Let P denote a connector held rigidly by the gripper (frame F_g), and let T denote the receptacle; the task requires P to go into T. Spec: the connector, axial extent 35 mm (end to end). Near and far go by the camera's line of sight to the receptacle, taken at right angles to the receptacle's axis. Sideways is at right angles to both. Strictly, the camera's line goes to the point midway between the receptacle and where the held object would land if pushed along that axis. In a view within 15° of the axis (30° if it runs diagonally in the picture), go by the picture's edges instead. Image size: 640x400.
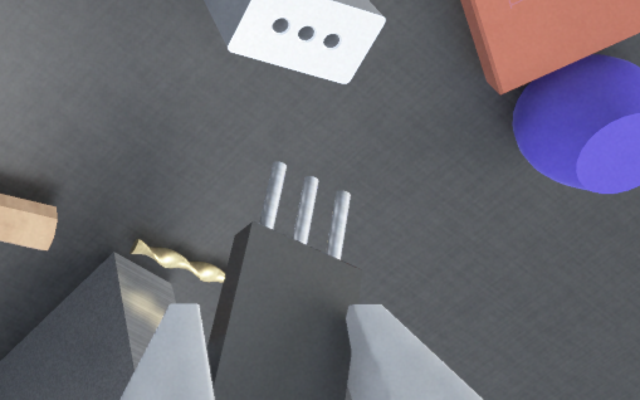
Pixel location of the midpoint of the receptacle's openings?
[306, 34]
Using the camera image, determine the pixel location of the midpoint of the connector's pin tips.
[311, 179]
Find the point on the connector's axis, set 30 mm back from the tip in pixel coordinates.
[271, 386]
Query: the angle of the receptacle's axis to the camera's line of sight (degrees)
35.6°
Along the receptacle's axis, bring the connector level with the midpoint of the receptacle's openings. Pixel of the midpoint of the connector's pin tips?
[256, 77]
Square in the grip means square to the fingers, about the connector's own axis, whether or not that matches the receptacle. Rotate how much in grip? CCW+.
+14.8°
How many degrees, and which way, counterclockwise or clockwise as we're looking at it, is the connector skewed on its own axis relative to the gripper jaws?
14.8 degrees clockwise
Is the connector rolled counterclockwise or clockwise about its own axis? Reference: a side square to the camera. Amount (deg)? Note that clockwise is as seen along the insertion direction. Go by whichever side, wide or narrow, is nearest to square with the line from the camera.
clockwise, 22.0°
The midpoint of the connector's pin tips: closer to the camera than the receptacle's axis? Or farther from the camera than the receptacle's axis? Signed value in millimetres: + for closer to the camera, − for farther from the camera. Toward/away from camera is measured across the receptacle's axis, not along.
-2.7
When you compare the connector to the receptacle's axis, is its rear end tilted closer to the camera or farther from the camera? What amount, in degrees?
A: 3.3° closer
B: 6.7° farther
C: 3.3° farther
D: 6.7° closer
B
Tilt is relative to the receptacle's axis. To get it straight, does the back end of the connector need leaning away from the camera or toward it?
Toward the camera
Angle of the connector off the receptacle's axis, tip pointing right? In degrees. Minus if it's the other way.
33.2
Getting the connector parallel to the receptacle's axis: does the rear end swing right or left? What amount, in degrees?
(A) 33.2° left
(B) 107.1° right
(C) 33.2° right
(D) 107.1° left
C
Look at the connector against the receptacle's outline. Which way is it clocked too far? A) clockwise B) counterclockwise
B
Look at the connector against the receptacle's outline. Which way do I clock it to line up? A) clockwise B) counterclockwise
A
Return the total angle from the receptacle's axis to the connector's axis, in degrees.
33.8°
